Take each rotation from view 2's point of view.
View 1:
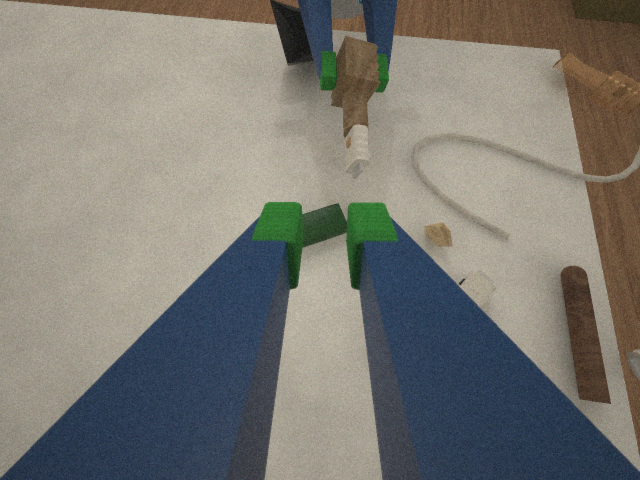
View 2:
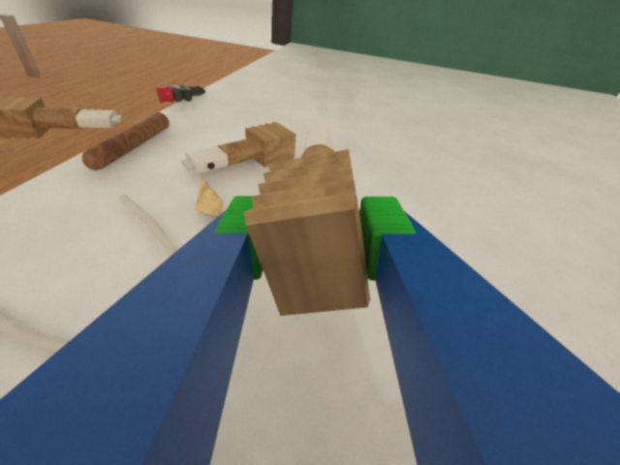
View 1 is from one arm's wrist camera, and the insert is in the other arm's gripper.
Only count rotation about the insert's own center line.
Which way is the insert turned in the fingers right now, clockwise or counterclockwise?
Counterclockwise
